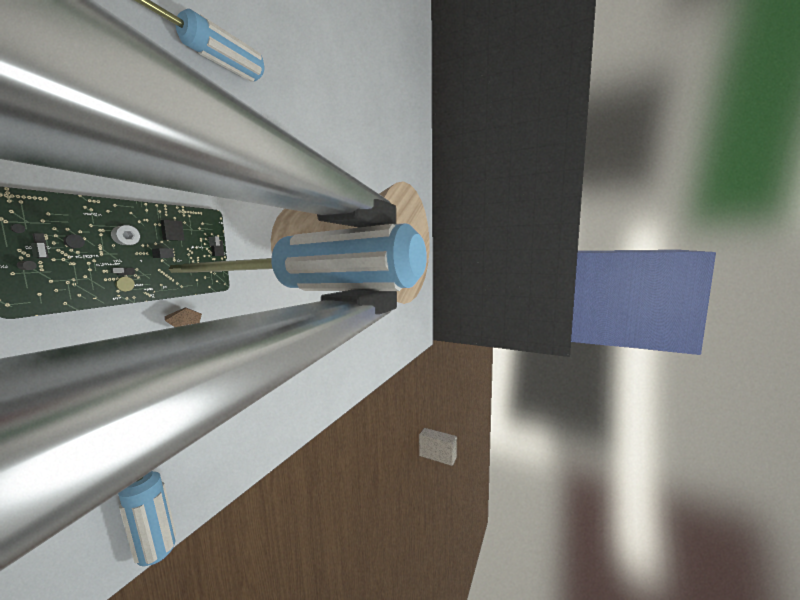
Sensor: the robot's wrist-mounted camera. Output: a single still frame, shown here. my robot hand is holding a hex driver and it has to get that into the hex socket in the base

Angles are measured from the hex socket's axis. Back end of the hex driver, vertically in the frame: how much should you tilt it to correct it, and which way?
2°, down
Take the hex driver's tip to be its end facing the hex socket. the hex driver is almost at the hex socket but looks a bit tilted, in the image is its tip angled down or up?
its tip is angled down.
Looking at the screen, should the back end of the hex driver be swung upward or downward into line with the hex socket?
downward
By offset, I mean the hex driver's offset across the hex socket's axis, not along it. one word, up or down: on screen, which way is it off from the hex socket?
down
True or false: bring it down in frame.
False
